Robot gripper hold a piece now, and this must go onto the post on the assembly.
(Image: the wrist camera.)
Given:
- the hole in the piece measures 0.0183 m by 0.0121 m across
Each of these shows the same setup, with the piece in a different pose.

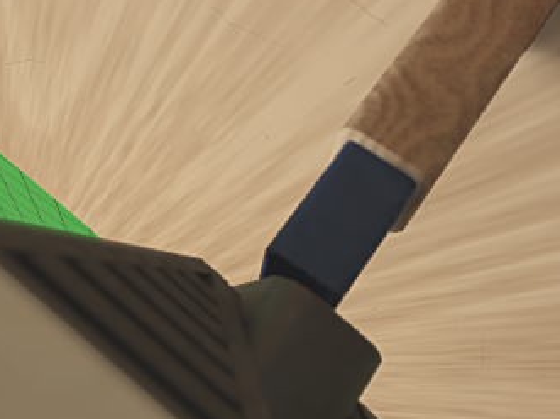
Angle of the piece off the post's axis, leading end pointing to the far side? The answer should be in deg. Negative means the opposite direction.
0

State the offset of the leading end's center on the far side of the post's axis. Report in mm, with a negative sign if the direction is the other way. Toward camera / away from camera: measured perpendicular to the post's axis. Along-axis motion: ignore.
0

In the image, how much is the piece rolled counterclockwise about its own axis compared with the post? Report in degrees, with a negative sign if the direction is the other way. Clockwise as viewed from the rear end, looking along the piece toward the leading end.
-22

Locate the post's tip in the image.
(295, 291)

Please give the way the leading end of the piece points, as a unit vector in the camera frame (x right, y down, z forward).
[0.56, -0.73, 0.38]

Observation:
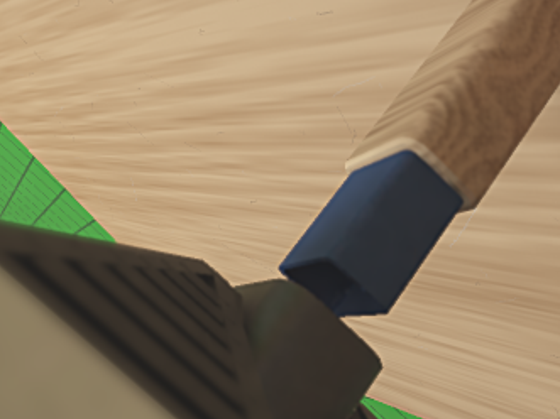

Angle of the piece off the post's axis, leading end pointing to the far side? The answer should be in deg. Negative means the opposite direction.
0

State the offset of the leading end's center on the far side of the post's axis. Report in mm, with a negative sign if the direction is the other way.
0

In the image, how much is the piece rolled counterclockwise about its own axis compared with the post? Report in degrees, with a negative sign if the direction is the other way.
0

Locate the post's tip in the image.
(329, 289)

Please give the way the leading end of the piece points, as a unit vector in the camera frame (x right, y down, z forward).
[0.60, -0.71, 0.36]

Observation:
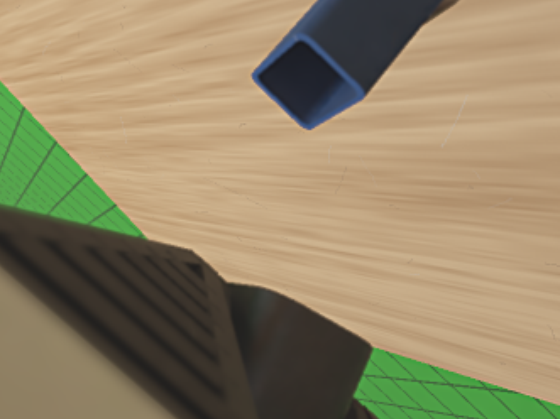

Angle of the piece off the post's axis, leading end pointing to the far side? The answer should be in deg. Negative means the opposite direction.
-7

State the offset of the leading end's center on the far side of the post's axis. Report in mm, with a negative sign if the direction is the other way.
12

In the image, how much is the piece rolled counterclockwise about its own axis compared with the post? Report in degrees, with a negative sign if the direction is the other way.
-6

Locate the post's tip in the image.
(304, 85)

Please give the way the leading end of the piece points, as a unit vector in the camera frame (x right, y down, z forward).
[0.43, -0.87, 0.25]

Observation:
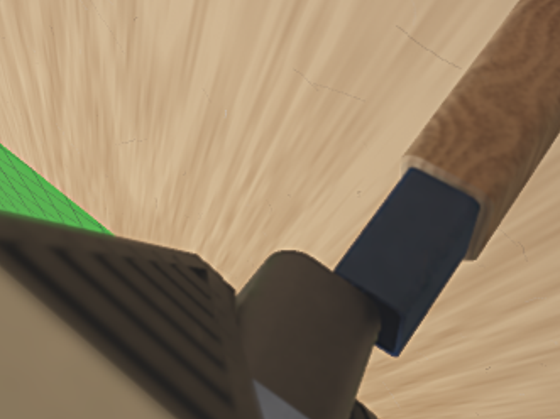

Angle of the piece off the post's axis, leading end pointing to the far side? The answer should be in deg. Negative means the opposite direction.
30

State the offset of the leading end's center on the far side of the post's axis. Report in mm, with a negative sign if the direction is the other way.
2

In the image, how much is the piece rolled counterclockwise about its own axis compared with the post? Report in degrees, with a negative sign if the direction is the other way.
-21

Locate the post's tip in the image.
(366, 316)

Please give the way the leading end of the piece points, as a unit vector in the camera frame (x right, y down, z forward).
[0.37, -0.49, 0.79]

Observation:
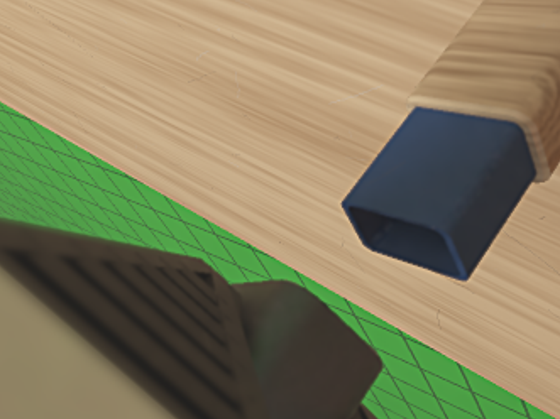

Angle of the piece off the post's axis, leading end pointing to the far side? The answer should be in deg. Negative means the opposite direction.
0

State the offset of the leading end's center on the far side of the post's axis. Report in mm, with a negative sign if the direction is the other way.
3

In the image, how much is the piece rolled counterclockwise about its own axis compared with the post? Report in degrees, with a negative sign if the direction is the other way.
29

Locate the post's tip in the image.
(402, 240)

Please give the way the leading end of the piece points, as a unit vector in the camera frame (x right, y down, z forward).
[0.59, -0.72, 0.36]

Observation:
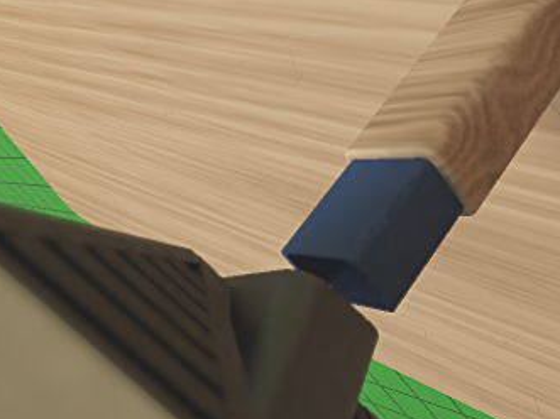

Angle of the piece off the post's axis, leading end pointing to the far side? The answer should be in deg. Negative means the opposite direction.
8

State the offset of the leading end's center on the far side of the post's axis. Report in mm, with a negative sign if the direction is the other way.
-5

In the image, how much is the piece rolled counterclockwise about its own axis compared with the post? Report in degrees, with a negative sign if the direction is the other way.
0

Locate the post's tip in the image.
(335, 280)

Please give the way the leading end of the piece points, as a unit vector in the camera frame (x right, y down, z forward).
[0.38, -0.77, 0.51]
